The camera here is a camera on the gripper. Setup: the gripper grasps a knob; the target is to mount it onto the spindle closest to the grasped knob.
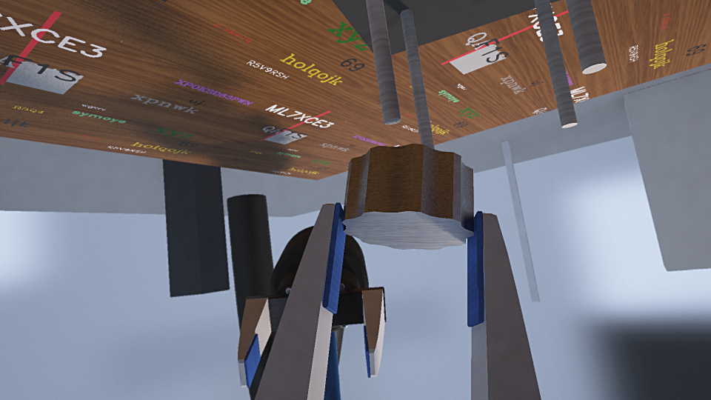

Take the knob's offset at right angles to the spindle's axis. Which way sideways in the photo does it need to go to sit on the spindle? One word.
left
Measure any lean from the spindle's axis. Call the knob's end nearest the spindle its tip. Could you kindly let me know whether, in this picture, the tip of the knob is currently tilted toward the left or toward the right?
The tip is tilted toward the right.
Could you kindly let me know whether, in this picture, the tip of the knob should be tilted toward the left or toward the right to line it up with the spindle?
The tip should be tilted toward the left.
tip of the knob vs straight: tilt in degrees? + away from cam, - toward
+14°
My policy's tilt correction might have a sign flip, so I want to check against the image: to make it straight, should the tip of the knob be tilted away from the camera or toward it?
The tip should be tilted toward the camera.
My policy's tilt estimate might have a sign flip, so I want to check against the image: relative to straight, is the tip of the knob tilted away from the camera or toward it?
The tip is tilted away from the camera.
